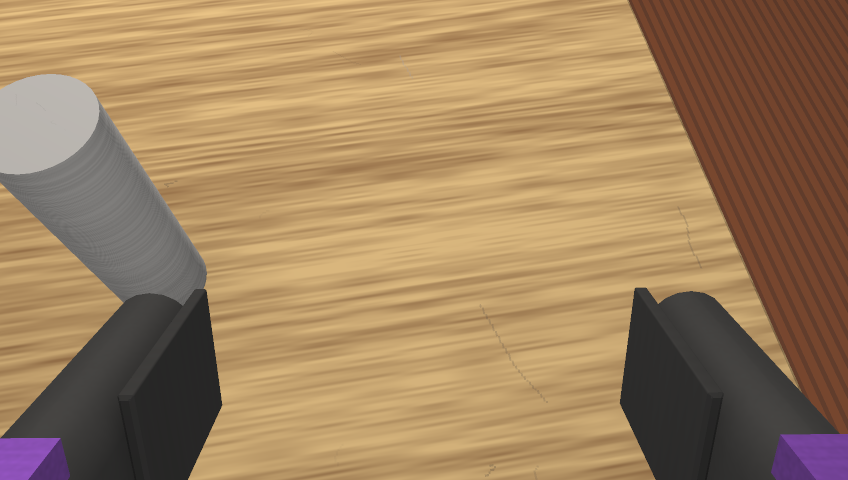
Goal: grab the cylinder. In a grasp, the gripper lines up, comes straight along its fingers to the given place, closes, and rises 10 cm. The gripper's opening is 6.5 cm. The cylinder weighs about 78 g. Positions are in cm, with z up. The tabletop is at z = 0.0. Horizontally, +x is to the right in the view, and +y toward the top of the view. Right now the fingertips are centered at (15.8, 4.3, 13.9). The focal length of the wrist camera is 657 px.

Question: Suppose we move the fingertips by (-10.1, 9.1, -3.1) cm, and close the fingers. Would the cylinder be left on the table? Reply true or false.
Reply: true
